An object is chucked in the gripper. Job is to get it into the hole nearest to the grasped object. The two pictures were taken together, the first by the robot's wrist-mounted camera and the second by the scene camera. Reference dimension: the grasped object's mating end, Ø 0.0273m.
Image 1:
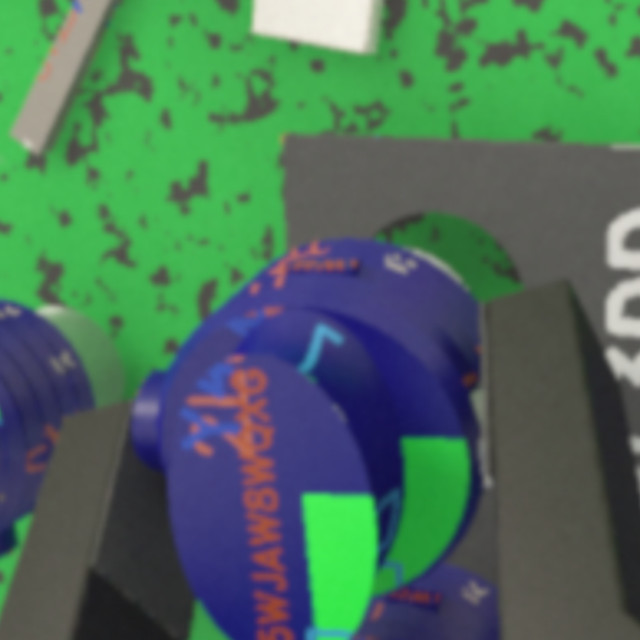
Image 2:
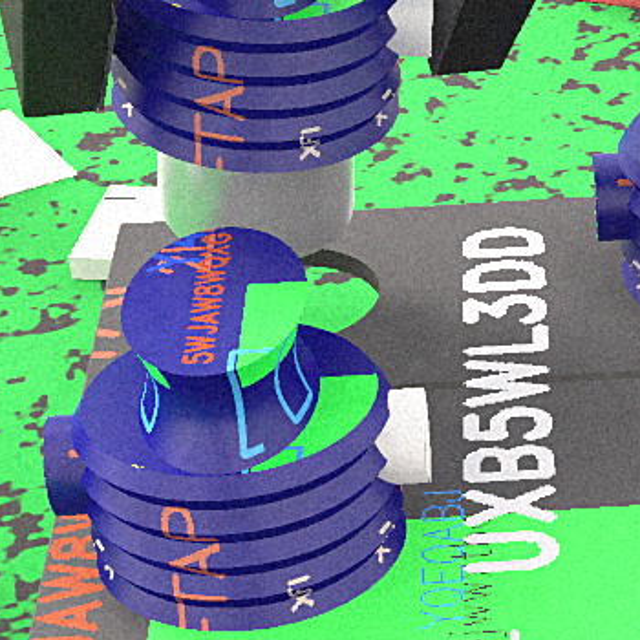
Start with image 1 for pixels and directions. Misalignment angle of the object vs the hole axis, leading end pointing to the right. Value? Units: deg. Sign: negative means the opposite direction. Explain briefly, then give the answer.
Leading end at (394, 333)
50 mm back along its center line: (281, 502)
If it were straight, that would be at (222, 458)
The difference has a component of 56.0 px to the right
At about 8.63 px/mm, that's 56.0 / 8.63 = 6.5 mm
Its tail end leans asin(6.5 / 50) = 7° that way, so its leading end points to the left
=> -7
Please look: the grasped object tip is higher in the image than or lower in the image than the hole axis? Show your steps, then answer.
Leading end at (394, 333), hole at (436, 303)
Gap along the axis ≈ 14.2 mm
Pushed straight in, it lands at (427, 309)
Its miss has a component of 6.3 px toward the bottom of the picture
Scale that way ≈ 6.23 px/mm
Offset = 6.3 / 6.23 = 1.0 mm
=> Lower
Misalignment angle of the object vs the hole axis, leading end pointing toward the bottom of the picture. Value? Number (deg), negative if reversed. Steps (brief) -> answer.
Leading end at (394, 333)
50 mm back along its center line: (281, 502)
If it were straight, that would be at (222, 458)
The difference has a component of 37.5 px toward the bottom of the picture
At about 9.06 px/mm, that's 37.5 / 9.06 = 4.1 mm
Its tail end leans asin(4.1 / 50) = 5° that way, so its leading end points toward the top of the picture
=> -5
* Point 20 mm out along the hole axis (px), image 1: (389, 337)
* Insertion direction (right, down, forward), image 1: [0.32, -0.15, 0.93]
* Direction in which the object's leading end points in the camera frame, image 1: [0.20, -0.23, 0.95]
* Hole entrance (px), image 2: (280, 295)
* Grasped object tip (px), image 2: (256, 211)
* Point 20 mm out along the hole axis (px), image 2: (262, 170)
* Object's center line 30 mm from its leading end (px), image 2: (256, 20)
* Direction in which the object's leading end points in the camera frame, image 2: [-0.10, 0.74, 0.66]
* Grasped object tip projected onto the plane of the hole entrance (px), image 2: (269, 299)
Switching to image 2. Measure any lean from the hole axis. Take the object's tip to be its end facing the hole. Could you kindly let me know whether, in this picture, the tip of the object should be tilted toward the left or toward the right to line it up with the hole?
The tip should be tilted toward the right.
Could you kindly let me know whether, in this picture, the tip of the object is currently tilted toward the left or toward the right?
The tip is tilted toward the left.
